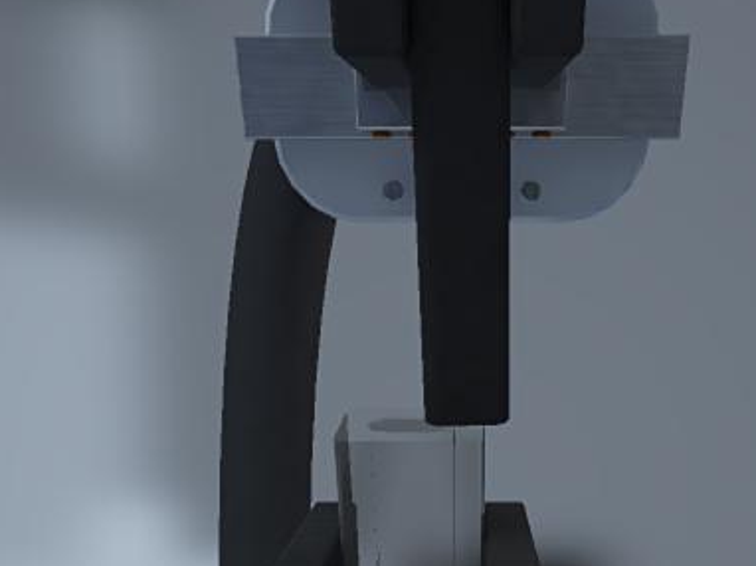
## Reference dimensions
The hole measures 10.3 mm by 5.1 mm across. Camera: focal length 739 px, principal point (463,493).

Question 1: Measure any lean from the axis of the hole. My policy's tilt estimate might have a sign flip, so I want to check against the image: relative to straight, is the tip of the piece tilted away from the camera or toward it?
The tip is tilted toward the camera.

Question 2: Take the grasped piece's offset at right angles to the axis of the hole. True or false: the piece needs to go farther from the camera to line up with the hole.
True

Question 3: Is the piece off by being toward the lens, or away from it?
Toward the lens, 6 mm.

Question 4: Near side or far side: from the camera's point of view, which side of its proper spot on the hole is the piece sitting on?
Near side

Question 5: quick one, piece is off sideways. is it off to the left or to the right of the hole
to the right

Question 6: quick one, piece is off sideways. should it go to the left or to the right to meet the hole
to the left

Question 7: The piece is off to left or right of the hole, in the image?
Right
